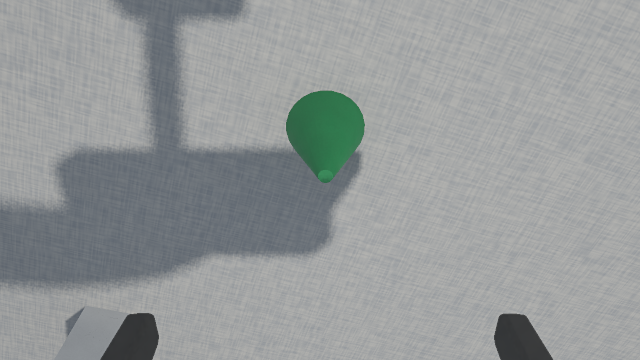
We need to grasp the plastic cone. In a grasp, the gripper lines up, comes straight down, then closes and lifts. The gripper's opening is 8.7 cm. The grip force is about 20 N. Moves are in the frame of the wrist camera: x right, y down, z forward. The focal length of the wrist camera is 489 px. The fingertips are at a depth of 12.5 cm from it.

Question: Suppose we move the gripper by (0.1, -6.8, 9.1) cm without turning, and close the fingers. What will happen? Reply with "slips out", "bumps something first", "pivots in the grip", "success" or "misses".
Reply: misses
